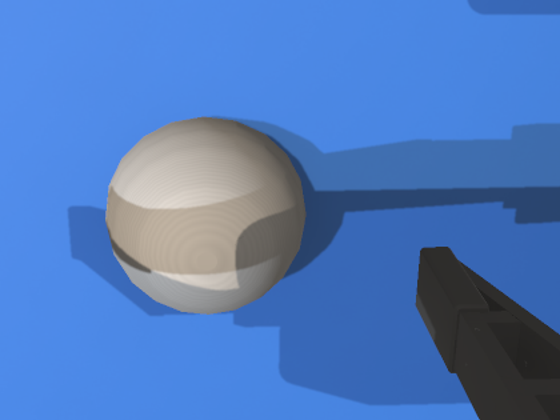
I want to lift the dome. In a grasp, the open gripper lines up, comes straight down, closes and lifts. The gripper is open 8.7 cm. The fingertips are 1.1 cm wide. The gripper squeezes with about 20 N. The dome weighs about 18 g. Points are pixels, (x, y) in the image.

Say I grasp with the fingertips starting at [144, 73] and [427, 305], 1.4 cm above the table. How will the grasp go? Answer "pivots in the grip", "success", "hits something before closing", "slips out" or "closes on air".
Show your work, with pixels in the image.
Way in: clear.
The fingers overlap it by 0.5 cm from their tips.
They meet a corner or a slope.
That's too steep for friction to hold.
Answer: slips out
